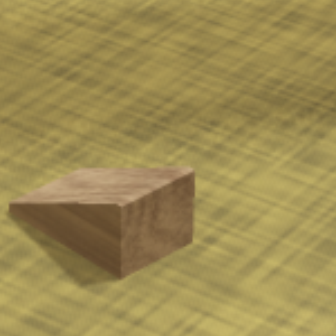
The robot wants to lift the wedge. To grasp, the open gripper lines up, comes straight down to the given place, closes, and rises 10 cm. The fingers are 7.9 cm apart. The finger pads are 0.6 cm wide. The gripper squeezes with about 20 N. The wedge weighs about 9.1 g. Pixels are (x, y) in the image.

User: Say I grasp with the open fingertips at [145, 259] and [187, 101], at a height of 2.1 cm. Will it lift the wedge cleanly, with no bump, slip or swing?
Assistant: No
